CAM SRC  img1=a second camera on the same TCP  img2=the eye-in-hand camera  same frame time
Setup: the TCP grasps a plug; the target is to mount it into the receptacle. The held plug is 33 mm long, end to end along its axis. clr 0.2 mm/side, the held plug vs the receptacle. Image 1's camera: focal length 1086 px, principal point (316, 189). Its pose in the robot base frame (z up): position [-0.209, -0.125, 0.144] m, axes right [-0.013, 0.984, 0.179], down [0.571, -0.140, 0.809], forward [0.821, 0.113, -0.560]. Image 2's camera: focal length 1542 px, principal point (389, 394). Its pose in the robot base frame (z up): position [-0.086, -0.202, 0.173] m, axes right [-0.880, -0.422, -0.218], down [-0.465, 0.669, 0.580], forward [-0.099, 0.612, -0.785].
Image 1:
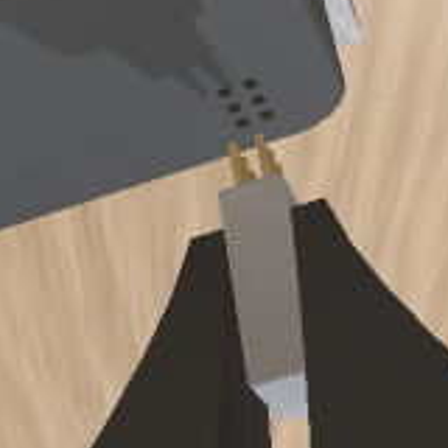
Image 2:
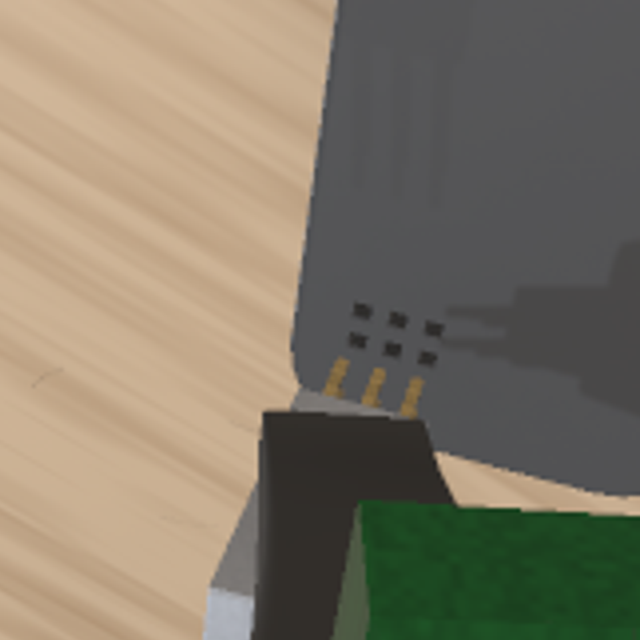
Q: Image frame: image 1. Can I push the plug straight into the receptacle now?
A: Yes. It's lined up and straight, so push it straight in.
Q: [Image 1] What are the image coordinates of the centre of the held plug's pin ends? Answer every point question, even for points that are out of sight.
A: (255, 155)
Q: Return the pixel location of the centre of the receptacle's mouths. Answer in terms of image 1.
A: (246, 104)
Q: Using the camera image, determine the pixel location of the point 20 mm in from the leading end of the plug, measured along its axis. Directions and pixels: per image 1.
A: (280, 292)
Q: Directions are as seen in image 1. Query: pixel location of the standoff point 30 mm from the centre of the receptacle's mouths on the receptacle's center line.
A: (283, 303)
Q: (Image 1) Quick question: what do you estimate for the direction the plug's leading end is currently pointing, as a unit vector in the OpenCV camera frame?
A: [-0.18, -0.81, 0.56]
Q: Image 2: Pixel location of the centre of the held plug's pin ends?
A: (377, 388)
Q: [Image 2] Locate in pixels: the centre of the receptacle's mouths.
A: (395, 336)
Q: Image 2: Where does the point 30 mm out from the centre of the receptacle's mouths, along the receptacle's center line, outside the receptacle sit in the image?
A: (315, 543)
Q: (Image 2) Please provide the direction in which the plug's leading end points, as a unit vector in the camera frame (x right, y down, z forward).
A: [0.22, -0.58, 0.79]
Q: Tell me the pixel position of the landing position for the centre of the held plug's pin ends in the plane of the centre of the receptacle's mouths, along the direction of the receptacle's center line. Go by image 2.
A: (397, 336)
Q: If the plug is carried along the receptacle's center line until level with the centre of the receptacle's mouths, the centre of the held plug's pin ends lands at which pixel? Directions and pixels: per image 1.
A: (245, 104)
